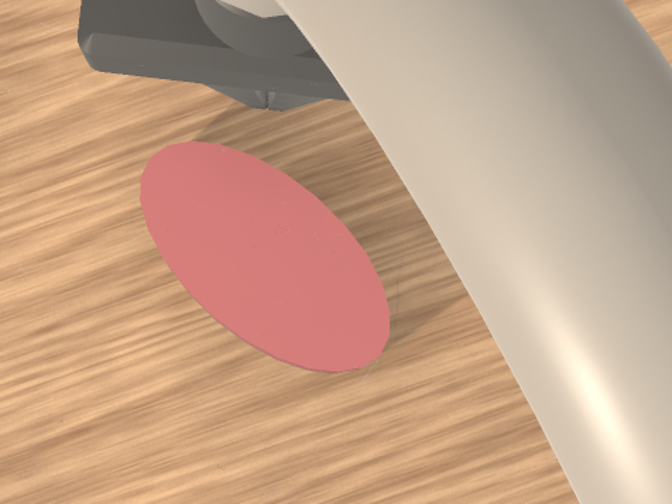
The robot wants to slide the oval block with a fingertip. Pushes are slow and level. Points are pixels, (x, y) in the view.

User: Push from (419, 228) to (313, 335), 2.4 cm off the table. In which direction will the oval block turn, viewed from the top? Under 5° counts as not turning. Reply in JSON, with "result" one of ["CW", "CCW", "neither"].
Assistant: {"result": "CW"}
